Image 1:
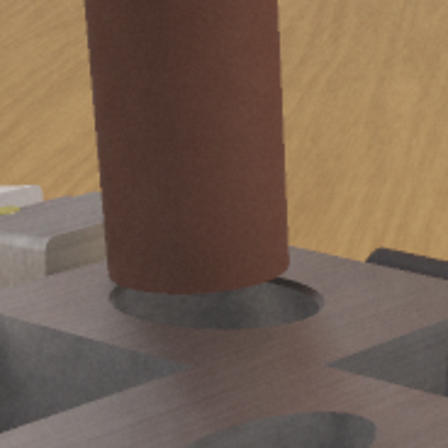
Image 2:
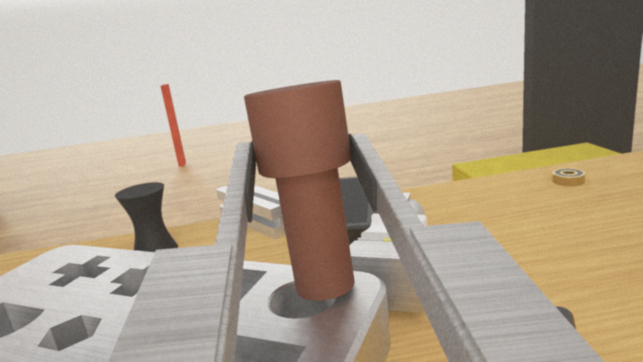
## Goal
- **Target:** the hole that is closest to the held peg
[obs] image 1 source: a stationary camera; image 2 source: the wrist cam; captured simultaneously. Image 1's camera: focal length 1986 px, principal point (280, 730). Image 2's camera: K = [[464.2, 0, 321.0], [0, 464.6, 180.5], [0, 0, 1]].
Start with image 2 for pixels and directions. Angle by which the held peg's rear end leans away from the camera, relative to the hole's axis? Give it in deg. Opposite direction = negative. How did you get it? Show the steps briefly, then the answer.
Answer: If it were straight, the held peg would be seen about 59° from end-on
It's seen about 63° from end-on
Its rear end leans 63 - 59 = 4° further from the camera, so its bottom points nearer to the camera
So: 4

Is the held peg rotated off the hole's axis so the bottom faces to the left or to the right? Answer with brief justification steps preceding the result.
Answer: Bottom at (325, 285)
50 mm back along its center line: (303, 155)
If it were straight, that would be at (308, 157)
The difference has a component of 4.2 px to the left
At about 2.9 px/mm, that's 4.2 / 2.9 = 1.4 mm
Its rear end leans asin(1.4 / 50) = 2° that way, so its bottom points to the right
So: Right

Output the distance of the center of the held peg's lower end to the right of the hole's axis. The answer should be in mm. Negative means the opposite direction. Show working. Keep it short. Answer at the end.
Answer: Bottom at (325, 285), hole at (302, 297)
Gap along the axis ≈ 1.0 mm
Pushed straight in, it lands at (325, 287)
Its miss has a component of 24.8 px to the right
Scale that way ≈ 2.7 px/mm
Offset = 24.8 / 2.7 = 9.2 mm
So: 9.2

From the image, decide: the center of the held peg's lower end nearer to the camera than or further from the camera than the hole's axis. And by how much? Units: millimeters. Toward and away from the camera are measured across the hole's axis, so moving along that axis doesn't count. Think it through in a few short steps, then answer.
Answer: Image 2: bottom at (325, 285), hole at (302, 297)
Image 1: bottom at (198, 268), hole at (216, 298)
Let g be the gap along the axis, d the offset away from image 2's camera, and s the offset to the right in image 2
s ≈ 9.2 mm
In image 2 it looks 2.9 mm out along the axis: 0.85 g + 0.53 d - 0.02 s = 2.9
In image 1 it looks -2.3 mm across the axis (right is positive): -0.98 d + 0.2 s = -2.3
Solving: g = 1.0 mm, d = 4.2 mm
So: Further, 4.2 mm
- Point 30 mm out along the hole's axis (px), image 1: (221, 33)
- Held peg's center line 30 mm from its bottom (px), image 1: (181, 11)
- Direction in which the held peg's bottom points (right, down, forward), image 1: [0.05, 0.88, 0.48]
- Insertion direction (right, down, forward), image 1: [-0.03, 0.89, 0.46]
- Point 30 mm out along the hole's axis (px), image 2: (290, 222)
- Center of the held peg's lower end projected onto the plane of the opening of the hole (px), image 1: (198, 276)

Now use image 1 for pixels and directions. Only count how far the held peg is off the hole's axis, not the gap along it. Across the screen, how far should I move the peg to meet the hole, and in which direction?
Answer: 2.2 mm to the right

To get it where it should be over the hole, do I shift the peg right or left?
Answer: right
